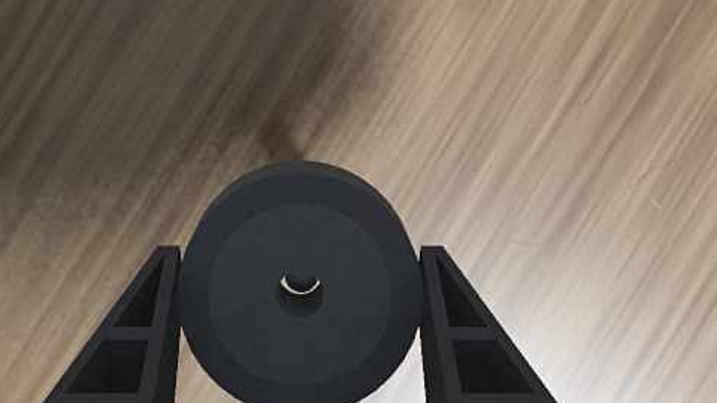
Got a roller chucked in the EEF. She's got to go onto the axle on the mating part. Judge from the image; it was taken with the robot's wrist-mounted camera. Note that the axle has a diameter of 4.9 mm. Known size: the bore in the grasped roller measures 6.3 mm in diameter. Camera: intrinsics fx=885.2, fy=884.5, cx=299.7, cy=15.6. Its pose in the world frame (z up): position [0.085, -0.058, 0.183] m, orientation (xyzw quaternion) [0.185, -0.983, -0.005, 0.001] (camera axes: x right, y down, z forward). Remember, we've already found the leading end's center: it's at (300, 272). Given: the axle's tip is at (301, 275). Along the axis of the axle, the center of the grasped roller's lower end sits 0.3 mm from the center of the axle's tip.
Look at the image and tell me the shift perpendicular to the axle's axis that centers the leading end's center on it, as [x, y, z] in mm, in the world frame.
[-0.4, 0.5, 0.0]

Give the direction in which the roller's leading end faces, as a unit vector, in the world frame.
[0.00, -0.01, -1.00]

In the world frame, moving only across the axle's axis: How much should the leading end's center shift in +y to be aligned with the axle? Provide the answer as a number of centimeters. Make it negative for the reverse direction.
+0.05

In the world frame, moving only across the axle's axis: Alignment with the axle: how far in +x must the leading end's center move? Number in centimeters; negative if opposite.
-0.04

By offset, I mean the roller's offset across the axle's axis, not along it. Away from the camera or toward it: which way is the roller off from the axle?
toward

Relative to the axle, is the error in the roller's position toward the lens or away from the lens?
Toward the lens

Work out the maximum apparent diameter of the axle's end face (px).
33

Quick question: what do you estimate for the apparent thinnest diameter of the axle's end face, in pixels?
33

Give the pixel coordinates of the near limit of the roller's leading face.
(300, 159)

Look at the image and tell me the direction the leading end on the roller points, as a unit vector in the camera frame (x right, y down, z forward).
[0.00, -0.02, 1.00]

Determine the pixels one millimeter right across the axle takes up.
6.9

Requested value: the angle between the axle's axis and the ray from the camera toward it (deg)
17

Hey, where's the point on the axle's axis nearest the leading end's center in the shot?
(301, 276)

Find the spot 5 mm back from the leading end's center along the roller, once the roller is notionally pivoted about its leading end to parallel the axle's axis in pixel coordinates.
(300, 282)

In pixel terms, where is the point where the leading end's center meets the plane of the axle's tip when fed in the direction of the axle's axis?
(300, 271)
